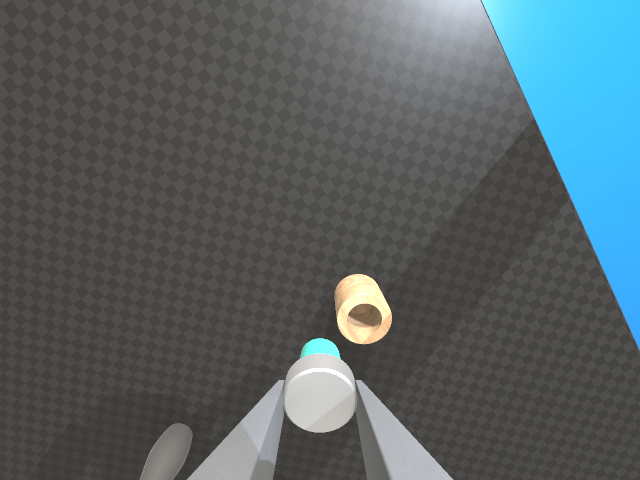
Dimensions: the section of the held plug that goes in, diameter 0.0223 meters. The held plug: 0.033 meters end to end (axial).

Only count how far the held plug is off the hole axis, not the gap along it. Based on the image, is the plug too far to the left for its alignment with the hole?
Yes
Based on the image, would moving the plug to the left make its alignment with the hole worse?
Yes
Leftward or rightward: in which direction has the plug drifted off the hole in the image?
Leftward
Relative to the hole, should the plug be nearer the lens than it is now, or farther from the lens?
Farther
